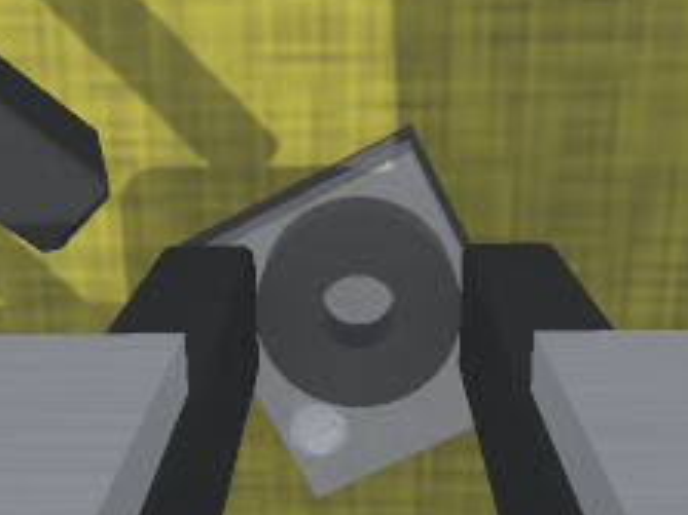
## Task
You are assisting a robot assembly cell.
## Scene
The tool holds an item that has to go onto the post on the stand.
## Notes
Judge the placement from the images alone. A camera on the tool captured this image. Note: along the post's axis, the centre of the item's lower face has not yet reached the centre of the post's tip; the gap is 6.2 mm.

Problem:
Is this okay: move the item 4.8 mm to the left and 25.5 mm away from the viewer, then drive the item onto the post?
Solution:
Yes. It's already straight, so go ahead.
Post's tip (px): [318, 435]
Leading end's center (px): [358, 290]
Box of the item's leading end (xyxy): [262, 196, 454, 379]
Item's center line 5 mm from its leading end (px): [358, 301]
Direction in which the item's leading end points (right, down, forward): [0.02, -0.30, 0.95]
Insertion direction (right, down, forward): [0.02, -0.30, 0.95]
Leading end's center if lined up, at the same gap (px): [316, 454]
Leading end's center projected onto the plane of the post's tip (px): [358, 277]
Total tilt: 0 degrees
